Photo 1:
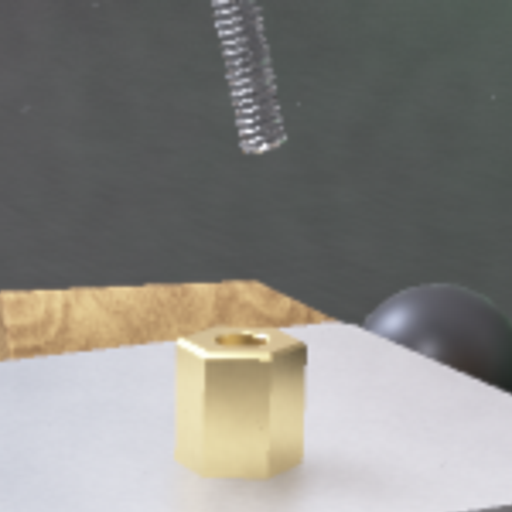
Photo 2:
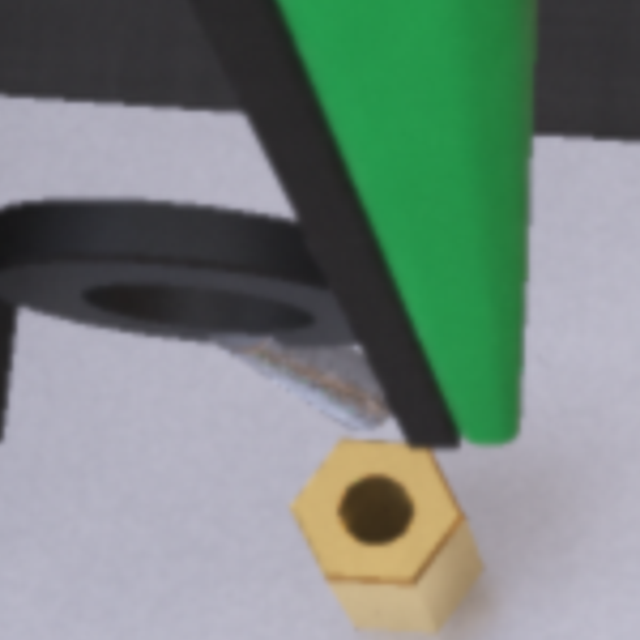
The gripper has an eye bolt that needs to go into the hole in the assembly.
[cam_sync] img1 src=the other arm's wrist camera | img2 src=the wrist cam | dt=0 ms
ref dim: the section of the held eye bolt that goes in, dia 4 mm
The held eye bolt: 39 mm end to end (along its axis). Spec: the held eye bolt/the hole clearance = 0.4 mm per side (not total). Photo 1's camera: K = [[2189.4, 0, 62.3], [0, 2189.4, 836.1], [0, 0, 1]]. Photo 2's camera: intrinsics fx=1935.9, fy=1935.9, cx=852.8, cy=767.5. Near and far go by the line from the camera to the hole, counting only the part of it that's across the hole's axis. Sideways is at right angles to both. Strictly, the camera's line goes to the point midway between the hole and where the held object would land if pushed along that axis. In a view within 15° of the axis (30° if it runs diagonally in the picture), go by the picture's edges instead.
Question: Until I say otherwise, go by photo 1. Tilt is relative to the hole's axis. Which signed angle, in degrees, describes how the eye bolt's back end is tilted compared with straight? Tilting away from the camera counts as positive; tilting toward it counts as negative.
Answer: -5°
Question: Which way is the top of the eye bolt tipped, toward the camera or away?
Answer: toward
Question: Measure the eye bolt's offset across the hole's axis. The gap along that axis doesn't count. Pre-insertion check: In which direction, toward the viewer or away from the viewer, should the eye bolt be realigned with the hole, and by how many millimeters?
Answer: Away from the viewer, 1.4 mm
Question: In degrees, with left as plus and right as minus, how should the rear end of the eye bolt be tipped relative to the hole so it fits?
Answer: -13°
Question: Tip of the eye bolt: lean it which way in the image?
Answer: Left
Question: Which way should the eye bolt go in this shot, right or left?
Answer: It should go left.
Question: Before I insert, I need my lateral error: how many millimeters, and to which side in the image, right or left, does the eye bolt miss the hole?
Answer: 1.6 mm, right
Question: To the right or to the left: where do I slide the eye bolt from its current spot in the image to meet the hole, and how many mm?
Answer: To the left, 1.6 mm
